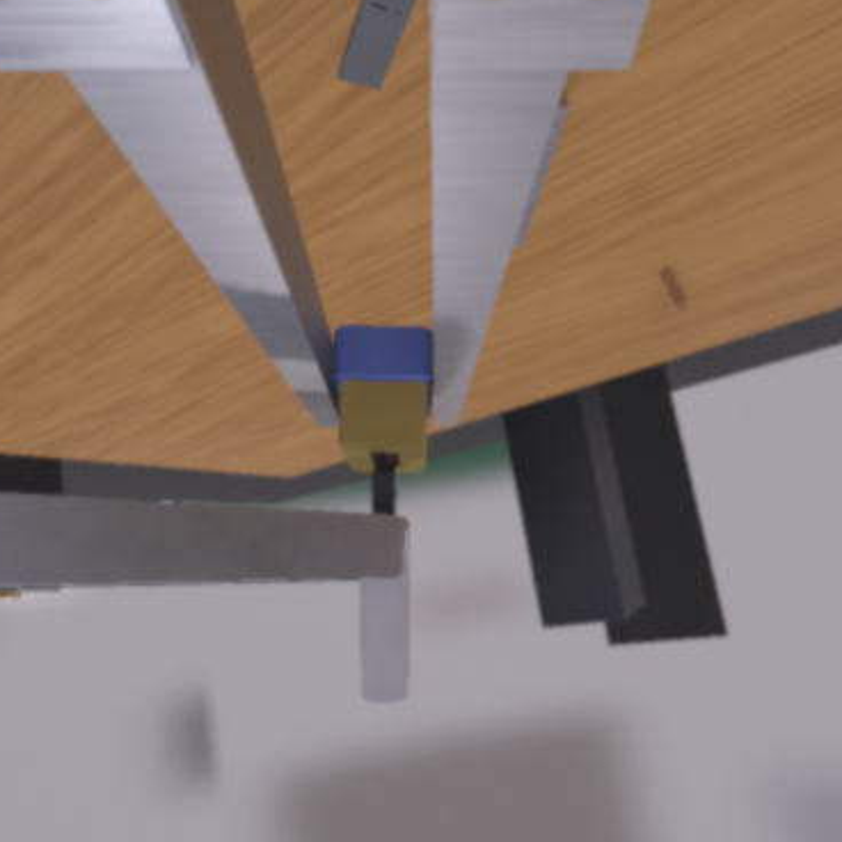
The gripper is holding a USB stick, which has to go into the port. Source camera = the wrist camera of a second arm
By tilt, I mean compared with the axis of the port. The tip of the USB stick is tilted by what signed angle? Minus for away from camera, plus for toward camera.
+20°
